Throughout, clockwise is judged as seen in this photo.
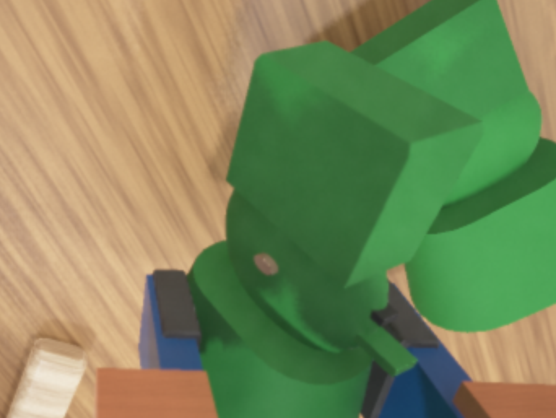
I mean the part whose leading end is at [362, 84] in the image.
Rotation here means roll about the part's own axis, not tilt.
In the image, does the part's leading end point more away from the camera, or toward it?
Toward
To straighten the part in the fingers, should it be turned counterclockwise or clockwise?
Clockwise
